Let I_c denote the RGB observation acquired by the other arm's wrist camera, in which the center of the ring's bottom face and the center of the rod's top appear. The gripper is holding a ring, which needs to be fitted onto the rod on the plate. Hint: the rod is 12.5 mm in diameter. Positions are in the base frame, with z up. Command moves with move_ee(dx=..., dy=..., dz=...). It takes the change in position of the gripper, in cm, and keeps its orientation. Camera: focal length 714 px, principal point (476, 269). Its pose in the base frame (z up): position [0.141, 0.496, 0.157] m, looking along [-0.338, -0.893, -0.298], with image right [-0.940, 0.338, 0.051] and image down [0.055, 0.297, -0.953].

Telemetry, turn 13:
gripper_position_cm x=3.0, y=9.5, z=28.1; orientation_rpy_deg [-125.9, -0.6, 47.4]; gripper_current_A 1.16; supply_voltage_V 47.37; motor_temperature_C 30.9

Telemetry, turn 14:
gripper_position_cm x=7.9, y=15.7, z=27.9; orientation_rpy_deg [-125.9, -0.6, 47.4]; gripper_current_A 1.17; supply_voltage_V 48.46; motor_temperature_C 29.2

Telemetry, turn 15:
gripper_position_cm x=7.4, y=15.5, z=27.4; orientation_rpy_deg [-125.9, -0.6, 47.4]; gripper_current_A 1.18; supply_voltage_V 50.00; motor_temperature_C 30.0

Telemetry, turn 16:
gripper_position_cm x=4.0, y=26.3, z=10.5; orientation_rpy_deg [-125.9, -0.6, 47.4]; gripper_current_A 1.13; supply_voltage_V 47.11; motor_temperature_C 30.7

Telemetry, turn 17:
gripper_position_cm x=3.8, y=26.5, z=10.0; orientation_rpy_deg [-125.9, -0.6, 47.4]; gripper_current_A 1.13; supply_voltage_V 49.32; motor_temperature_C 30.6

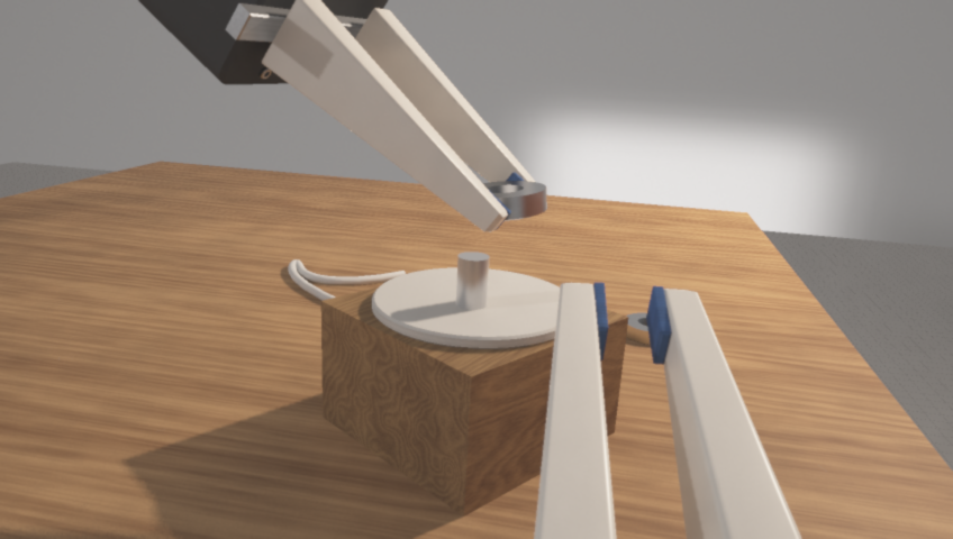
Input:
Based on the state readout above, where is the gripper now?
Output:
x=3.8, y=26.5, z=10.0
